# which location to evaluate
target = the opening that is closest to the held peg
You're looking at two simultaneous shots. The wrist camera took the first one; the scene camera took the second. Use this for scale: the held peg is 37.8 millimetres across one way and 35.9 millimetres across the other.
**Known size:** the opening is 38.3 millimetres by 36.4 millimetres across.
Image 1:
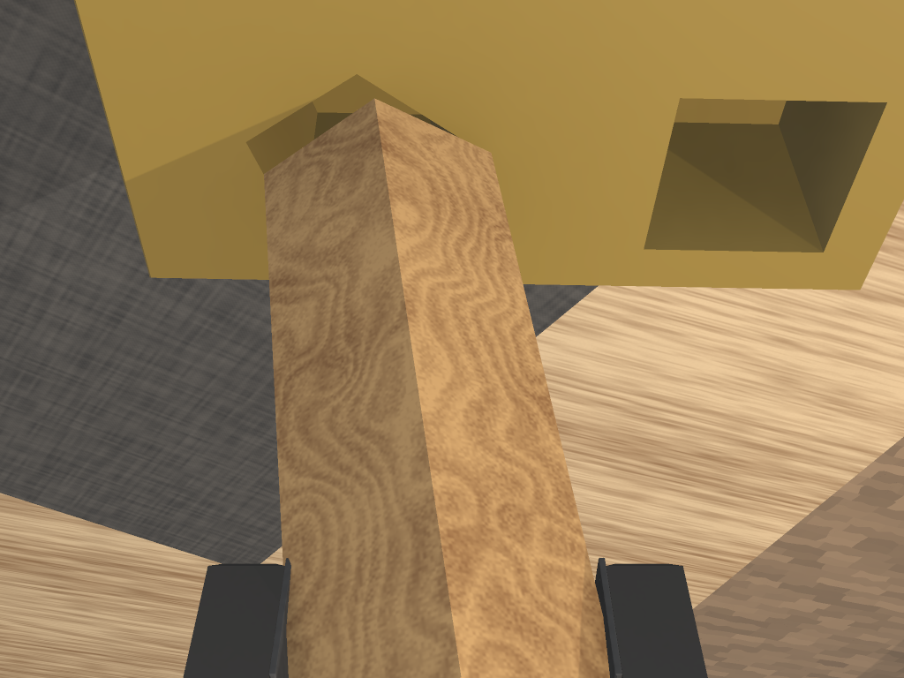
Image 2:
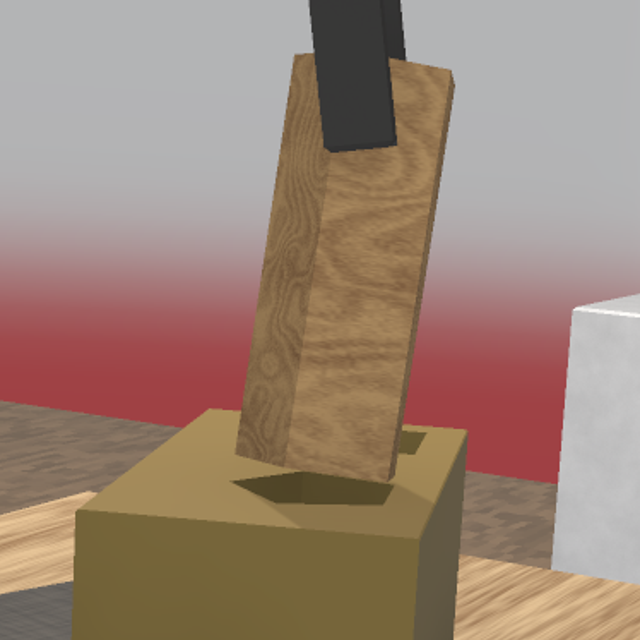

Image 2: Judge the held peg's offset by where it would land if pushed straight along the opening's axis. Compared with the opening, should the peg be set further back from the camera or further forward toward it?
Further forward
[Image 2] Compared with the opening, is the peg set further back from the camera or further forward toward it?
Further back
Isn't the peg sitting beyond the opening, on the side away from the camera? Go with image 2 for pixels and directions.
Yes
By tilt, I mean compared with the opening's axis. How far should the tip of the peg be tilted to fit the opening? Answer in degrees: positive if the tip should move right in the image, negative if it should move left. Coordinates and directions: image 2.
+5°
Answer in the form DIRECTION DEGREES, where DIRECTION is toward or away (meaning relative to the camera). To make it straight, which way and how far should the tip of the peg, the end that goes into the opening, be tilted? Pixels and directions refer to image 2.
away 7
